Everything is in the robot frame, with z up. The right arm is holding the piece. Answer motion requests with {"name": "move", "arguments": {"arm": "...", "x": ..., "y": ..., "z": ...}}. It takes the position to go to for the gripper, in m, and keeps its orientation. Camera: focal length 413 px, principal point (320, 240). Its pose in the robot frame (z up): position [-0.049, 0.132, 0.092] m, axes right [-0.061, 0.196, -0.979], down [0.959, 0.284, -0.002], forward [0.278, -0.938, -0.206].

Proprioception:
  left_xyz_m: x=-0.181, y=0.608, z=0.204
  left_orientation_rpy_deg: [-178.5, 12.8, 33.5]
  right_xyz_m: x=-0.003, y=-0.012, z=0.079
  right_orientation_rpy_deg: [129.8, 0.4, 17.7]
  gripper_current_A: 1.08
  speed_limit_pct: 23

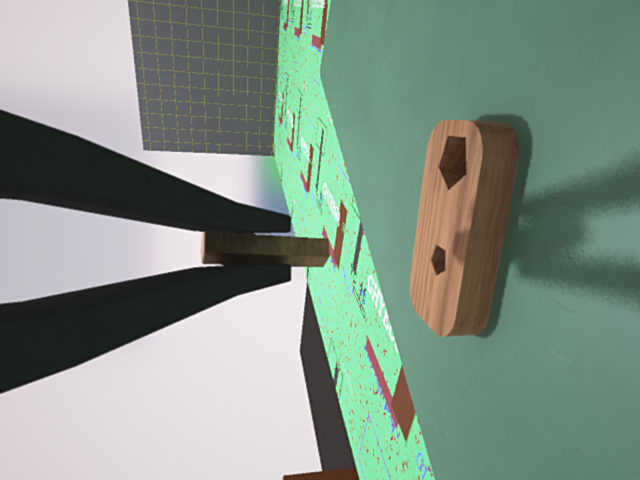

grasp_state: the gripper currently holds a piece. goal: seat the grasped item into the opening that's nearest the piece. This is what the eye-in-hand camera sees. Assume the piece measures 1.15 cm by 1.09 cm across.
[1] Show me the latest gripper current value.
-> 1.08 A
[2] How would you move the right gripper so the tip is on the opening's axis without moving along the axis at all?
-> {"name": "move", "arguments": {"arm": "right", "x": -0.001, "y": -0.008, "z": 0.079}}
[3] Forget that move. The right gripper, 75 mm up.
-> {"name": "move", "arguments": {"arm": "right", "x": -0.003, "y": -0.012, "z": 0.154}}
